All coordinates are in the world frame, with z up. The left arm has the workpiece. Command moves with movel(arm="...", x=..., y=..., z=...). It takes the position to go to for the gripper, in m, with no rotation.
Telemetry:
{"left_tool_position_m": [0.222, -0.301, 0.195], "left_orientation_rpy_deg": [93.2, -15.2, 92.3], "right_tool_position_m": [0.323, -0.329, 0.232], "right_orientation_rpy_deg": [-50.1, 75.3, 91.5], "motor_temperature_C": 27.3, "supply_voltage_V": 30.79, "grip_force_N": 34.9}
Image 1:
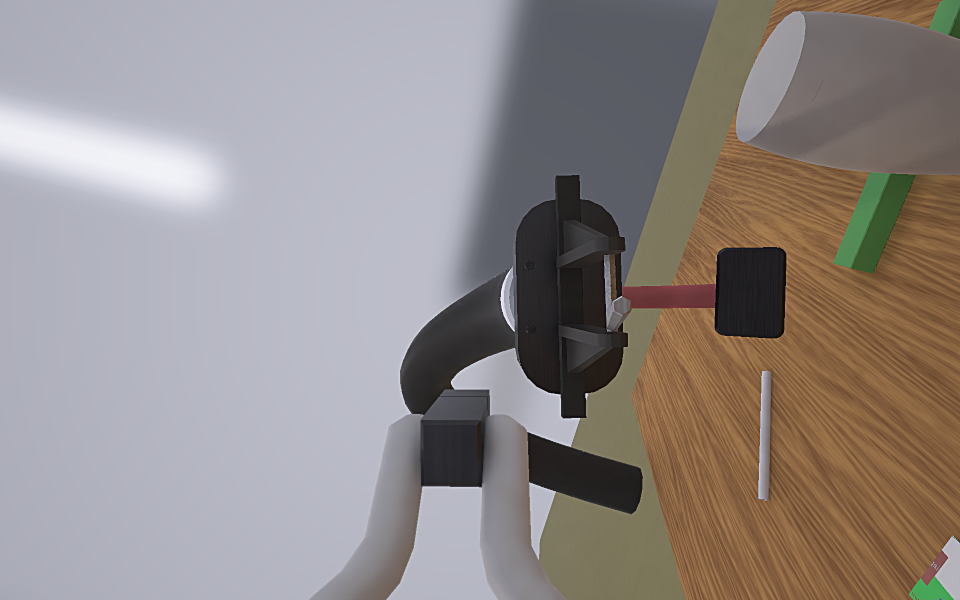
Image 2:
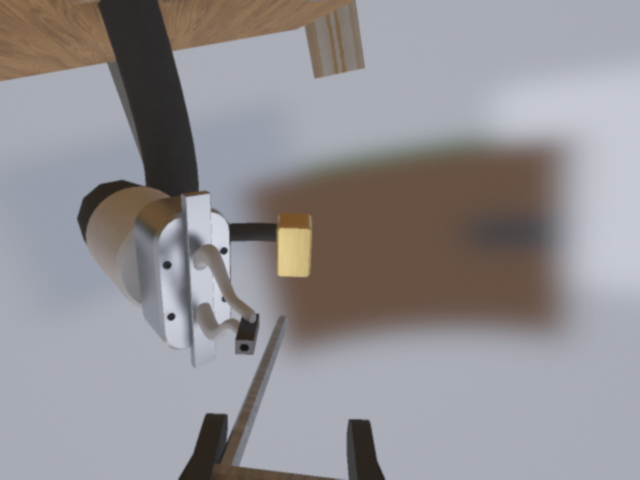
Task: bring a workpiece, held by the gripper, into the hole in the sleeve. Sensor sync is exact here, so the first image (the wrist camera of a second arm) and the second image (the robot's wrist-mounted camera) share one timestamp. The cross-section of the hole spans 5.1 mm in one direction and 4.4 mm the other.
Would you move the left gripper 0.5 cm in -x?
movel(arm="left", x=0.217, y=-0.301, z=0.195)
